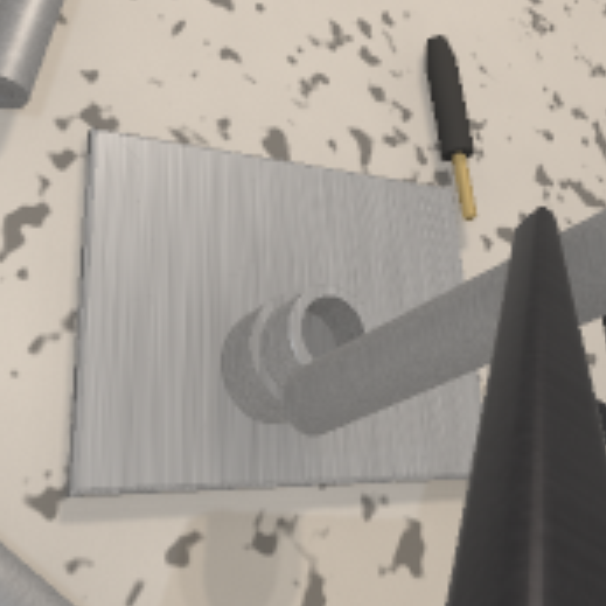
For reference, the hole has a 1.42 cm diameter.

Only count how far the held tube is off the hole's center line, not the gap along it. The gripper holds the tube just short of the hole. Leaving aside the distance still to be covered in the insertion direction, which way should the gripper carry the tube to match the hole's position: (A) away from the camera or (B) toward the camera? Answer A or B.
A

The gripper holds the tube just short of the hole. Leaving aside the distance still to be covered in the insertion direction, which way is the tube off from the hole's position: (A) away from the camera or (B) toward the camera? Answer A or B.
B

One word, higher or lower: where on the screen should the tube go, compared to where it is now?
higher
